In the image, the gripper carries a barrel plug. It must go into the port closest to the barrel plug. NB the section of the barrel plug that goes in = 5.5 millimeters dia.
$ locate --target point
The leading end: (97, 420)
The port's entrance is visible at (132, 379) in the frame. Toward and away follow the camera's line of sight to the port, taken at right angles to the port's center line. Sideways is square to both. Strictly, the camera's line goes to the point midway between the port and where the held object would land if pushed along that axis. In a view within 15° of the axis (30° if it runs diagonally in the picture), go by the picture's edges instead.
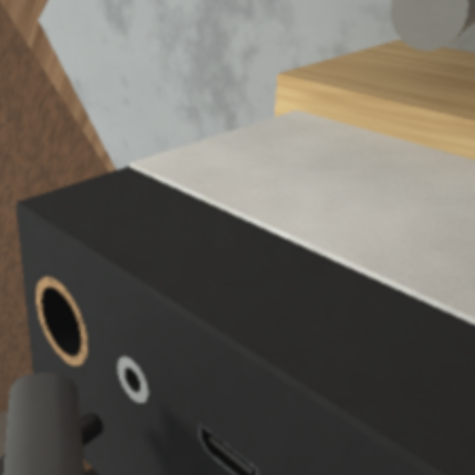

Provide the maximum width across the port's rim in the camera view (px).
28 px
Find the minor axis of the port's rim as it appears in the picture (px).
13 px
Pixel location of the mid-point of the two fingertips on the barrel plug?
(44, 448)
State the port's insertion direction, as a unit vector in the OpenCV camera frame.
[0.84, -0.30, 0.45]
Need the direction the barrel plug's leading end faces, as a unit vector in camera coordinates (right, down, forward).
[0.78, -0.42, 0.45]
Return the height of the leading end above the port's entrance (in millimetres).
9.8 mm
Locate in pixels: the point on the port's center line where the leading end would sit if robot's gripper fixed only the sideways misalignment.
(96, 397)
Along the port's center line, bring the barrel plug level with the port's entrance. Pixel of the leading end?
(132, 403)
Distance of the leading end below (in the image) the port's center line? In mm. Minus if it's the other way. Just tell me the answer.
+4.6
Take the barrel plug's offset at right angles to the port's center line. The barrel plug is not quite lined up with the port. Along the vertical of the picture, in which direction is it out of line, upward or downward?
Downward
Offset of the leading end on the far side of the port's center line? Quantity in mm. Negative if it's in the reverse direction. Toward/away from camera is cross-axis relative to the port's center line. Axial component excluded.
+4.8
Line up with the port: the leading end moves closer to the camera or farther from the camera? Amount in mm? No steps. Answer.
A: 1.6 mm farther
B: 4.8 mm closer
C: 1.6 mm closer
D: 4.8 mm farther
B
